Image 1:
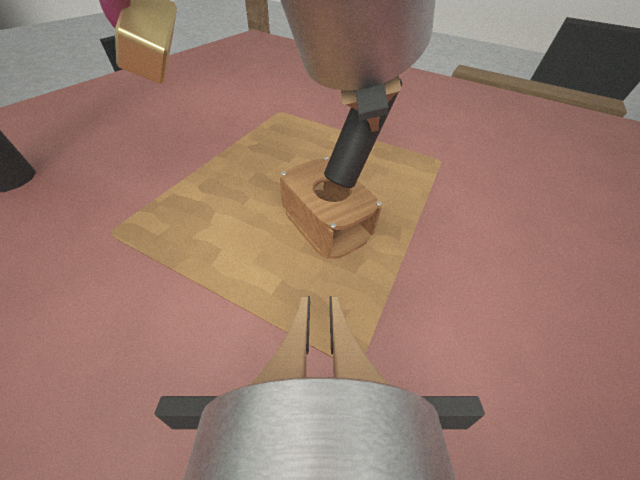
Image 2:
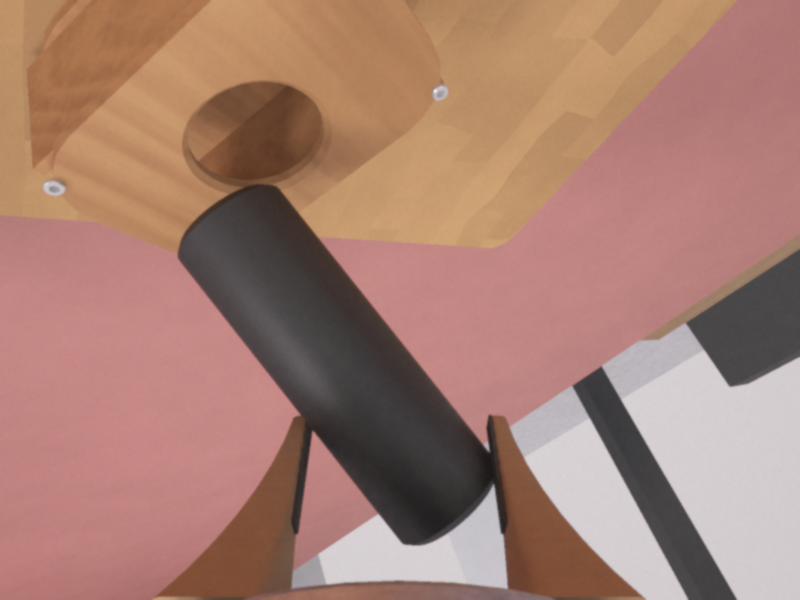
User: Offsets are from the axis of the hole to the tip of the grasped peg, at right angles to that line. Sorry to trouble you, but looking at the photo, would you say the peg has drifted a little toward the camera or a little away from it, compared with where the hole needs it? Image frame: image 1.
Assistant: toward

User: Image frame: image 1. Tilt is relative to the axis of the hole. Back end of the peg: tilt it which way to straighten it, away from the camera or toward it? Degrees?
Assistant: Toward the camera, 25°

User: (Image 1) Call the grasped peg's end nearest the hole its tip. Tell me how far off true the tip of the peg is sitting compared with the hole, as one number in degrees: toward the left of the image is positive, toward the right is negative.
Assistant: 17°

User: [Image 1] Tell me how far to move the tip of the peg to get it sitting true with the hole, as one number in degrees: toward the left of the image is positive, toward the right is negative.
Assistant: -17°

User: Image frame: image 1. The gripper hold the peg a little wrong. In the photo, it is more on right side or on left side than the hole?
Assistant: Right side

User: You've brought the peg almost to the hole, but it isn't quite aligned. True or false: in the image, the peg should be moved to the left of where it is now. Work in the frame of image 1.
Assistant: True

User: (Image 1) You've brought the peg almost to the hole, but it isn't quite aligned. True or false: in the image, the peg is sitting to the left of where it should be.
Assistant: False
